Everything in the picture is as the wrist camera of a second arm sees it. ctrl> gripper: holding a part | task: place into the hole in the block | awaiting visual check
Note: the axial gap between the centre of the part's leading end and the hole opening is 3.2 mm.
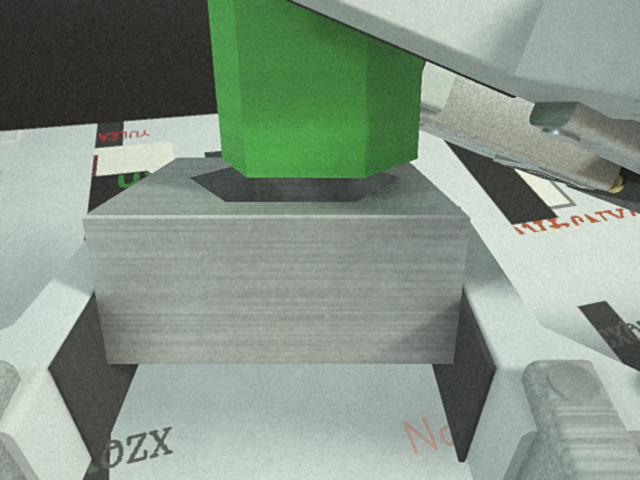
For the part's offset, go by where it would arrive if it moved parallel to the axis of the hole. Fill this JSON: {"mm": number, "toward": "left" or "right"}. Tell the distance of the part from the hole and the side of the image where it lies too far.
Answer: {"mm": 3.6, "toward": "right"}

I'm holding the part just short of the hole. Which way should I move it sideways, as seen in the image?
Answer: Left.

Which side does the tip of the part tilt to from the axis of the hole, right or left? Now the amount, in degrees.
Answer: Right, 1°

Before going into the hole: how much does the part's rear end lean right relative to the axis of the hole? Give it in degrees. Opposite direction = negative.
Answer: -1

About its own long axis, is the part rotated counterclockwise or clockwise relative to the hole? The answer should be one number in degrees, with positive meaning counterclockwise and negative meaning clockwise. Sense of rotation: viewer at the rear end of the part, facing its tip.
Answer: -7

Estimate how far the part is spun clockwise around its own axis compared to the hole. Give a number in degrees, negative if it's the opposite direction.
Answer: +7

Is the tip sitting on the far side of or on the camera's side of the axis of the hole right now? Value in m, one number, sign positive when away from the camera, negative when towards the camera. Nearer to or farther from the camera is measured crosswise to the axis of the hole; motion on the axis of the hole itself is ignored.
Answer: -0.0007
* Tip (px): (317, 159)
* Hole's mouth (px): (295, 177)
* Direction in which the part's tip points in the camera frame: [0.02, 0.94, 0.34]
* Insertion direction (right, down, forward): [0.00, 0.94, 0.34]
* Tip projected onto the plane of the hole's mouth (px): (317, 178)
